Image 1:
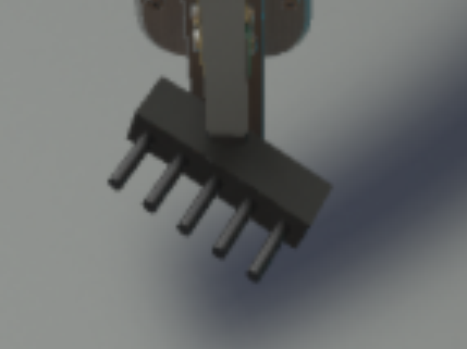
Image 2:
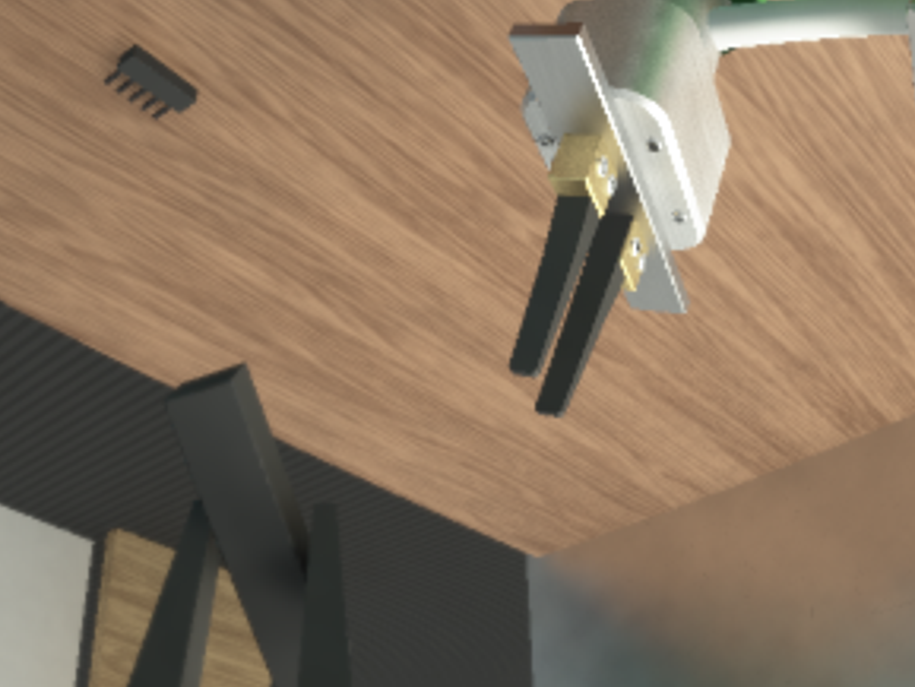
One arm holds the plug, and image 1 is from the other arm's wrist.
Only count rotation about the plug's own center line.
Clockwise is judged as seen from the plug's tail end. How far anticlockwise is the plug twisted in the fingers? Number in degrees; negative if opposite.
19
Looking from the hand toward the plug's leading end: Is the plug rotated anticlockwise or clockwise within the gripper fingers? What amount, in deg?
19° anticlockwise
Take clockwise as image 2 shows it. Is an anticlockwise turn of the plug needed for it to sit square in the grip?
No
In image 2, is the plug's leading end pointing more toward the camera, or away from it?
Away
